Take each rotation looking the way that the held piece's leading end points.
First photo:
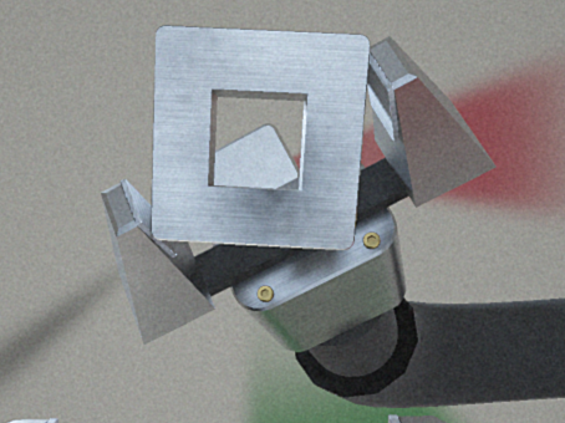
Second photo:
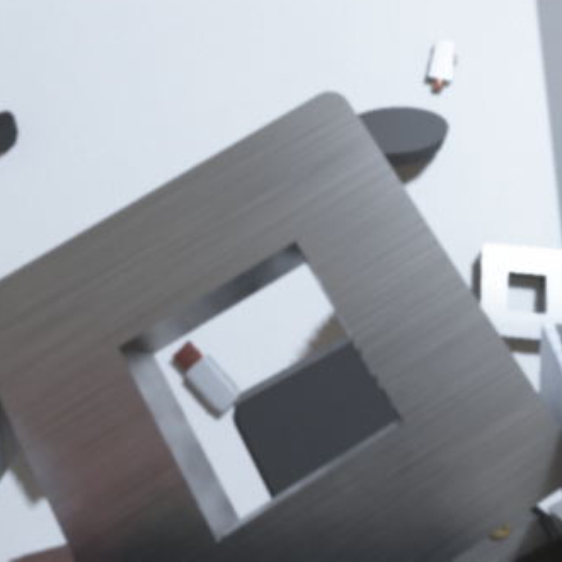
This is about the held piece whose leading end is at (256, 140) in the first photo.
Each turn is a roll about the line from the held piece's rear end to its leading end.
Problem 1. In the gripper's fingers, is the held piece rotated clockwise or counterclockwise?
Counterclockwise
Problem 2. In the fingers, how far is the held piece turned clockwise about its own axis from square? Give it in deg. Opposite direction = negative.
-30
